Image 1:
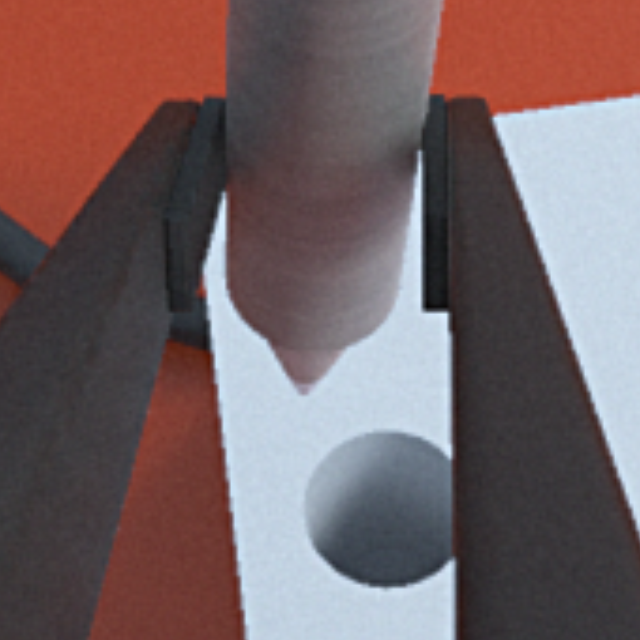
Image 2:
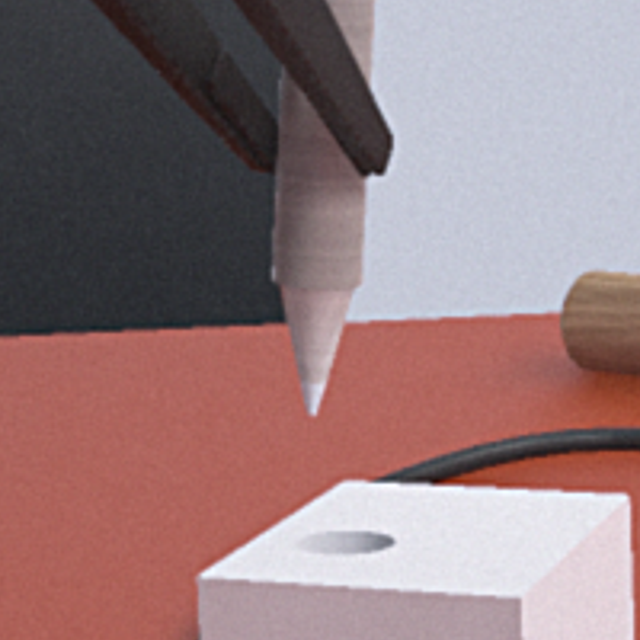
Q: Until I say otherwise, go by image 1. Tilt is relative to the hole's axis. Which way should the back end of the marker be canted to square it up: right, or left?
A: It should be canted left.

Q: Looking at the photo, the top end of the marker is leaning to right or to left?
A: right

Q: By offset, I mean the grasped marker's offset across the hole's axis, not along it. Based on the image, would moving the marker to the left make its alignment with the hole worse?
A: Yes

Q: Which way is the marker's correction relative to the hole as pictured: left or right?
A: Right

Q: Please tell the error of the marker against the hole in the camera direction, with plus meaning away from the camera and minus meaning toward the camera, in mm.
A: +3.1 mm

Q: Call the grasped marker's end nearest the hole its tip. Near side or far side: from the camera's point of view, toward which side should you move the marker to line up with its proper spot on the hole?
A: Near side
